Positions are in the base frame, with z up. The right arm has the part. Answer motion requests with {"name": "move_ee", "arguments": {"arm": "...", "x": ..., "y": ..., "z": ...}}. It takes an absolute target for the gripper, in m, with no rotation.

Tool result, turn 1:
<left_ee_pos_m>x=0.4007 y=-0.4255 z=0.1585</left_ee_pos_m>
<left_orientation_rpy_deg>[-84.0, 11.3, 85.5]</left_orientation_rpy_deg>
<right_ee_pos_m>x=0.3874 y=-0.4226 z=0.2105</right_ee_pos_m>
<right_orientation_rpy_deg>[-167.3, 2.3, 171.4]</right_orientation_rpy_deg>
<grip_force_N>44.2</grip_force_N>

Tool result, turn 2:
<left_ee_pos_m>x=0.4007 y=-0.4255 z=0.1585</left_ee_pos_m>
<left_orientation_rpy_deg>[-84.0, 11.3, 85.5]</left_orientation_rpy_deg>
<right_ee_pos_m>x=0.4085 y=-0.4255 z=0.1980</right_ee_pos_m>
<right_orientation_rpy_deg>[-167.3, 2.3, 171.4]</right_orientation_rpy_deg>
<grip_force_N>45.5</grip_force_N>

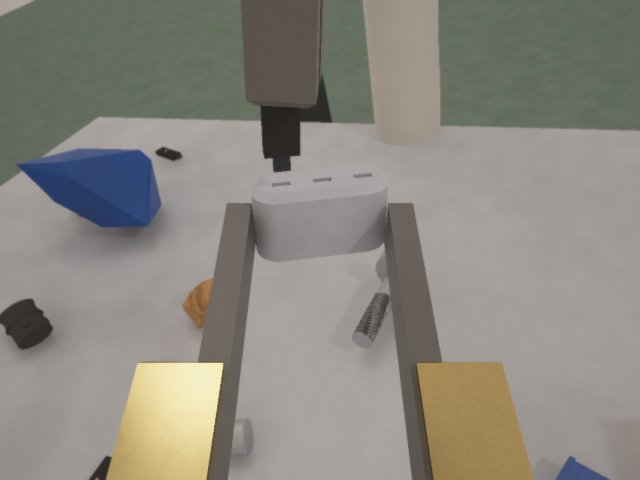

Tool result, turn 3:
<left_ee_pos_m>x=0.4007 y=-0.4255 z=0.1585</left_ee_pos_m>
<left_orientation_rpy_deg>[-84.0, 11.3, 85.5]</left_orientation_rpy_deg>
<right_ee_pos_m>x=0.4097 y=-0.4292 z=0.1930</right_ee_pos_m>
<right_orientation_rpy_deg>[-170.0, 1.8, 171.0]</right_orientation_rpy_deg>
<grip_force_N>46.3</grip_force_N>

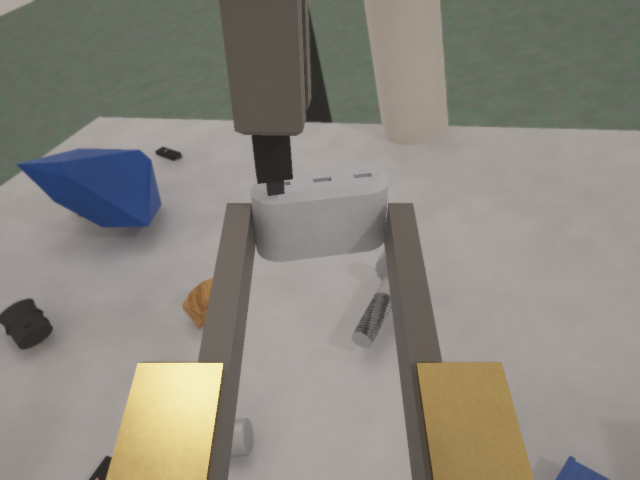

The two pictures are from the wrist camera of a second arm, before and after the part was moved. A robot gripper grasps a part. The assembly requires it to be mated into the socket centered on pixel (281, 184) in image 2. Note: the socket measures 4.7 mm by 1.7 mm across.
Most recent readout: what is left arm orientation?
[-84.0, 11.3, 85.5]

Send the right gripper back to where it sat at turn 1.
{"name": "move_ee", "arguments": {"arm": "right", "x": 0.3874, "y": -0.4226, "z": 0.2105}}
